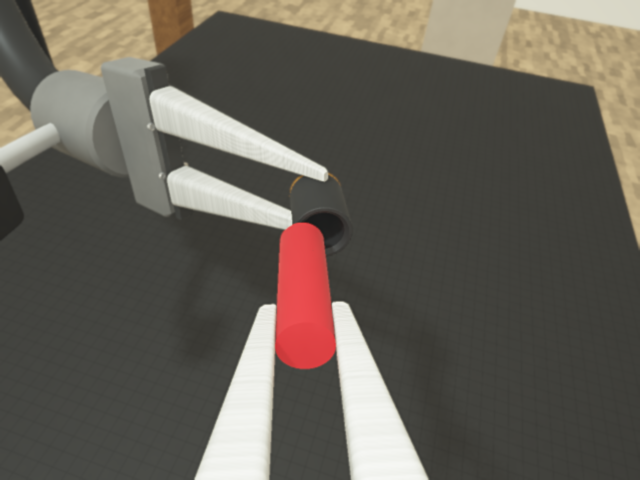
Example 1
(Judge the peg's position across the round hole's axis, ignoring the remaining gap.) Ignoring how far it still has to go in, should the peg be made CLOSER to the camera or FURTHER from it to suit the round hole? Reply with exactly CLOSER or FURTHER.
CLOSER

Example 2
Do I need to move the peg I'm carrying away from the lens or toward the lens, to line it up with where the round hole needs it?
I need to move it toward the lens.

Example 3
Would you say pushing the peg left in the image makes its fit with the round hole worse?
Yes

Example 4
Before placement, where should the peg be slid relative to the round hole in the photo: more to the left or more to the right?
It should be slid more to the right.

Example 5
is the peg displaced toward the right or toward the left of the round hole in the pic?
toward the left

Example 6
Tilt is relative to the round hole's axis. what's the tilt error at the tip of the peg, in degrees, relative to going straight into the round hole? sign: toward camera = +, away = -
-5°

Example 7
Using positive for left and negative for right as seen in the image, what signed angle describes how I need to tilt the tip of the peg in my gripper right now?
2°
